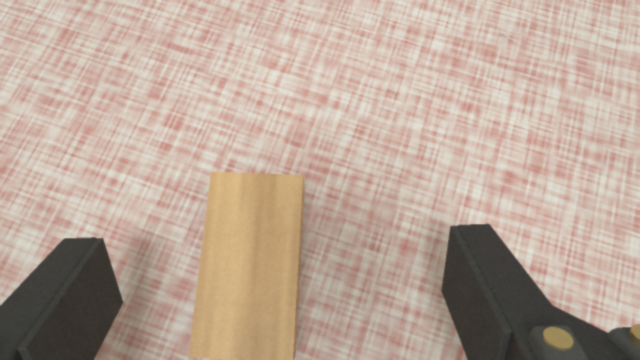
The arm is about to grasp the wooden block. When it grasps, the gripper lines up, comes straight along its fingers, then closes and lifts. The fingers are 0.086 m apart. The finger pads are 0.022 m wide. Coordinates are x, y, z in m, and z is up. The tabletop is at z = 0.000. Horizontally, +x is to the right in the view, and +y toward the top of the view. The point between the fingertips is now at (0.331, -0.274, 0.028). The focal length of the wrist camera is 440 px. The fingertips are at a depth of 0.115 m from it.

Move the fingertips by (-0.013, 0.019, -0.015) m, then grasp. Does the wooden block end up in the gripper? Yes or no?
Yes

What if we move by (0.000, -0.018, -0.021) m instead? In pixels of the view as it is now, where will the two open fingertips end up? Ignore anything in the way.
(138, 341) and (430, 330)

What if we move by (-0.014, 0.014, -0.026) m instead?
(111, 234) and (375, 225)
